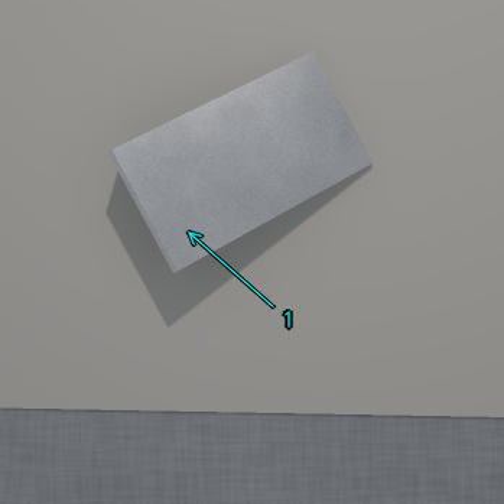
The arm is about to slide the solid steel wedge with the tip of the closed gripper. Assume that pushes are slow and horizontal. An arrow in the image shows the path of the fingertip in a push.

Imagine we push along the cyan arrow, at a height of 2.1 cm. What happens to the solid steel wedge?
It slides, and turns clockwise by about 15° (seen from above).
